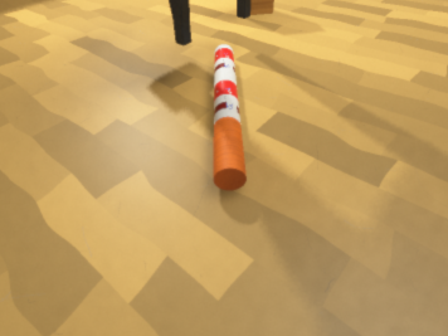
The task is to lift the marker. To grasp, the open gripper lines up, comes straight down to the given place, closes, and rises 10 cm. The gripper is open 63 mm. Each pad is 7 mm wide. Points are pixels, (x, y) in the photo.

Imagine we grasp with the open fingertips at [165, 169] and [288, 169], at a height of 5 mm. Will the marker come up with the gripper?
Yes.
